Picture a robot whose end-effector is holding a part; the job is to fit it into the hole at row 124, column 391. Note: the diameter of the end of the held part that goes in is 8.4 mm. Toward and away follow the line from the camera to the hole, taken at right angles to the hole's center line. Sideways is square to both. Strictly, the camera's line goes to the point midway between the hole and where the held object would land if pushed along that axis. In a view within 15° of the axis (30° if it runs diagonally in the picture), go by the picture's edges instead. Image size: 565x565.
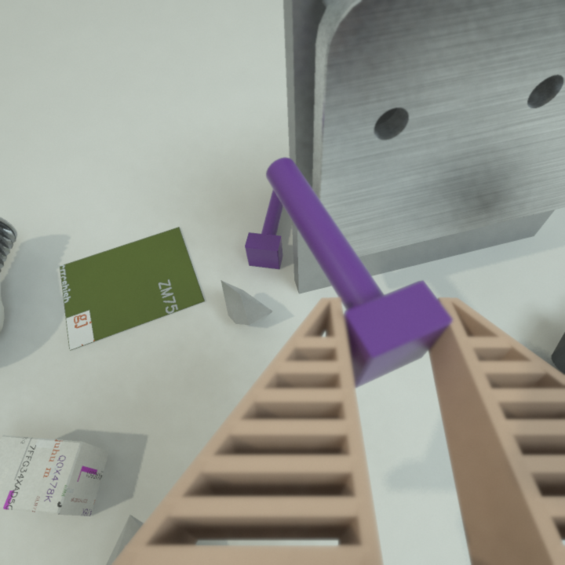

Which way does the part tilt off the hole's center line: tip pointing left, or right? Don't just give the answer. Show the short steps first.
Tip at (280, 170)
50 mm back along its center line: (379, 325)
If it were straight, that would be at (341, 336)
The difference has a component of 36.4 px right
At about 4.9 px/mm, that's 36.4 / 4.9 = 7.4 mm
Its rear end leans asin(7.4 / 50) = 9° that way, so its tip points left
Answer: Left

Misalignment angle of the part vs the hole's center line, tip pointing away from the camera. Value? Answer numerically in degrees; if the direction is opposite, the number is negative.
-5
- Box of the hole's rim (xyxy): [373, 107, 408, 140]
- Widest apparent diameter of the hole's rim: 40 px
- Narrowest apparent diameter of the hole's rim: 26 px
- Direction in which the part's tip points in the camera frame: [-0.41, -0.78, 0.48]
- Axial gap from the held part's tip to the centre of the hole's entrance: 4.2 mm
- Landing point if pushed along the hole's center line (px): (276, 160)
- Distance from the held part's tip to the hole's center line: 32.6 mm
